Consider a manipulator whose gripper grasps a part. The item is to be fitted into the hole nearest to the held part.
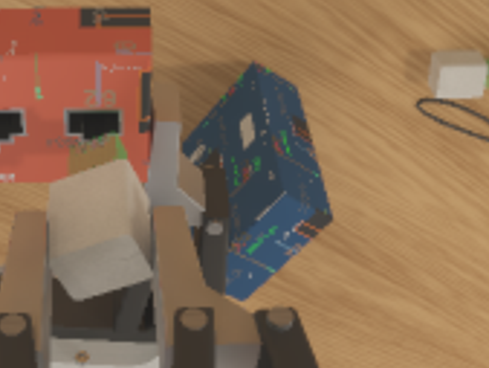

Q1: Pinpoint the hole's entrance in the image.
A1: (93, 122)

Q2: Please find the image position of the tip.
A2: (97, 148)

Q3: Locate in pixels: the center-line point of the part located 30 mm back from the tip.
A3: (100, 239)

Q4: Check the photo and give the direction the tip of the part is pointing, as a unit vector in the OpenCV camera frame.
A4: [-0.06, -0.76, 0.65]

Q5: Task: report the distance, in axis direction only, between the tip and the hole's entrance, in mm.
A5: 5.7 mm

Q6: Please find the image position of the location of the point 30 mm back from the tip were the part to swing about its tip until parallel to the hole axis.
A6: (93, 249)

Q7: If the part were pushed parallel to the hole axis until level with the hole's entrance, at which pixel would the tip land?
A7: (98, 132)

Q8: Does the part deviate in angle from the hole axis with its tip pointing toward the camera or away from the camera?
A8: away

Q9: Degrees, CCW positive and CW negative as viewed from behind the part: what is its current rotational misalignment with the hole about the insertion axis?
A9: 22°

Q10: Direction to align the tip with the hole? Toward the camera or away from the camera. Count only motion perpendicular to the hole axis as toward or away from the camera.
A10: toward
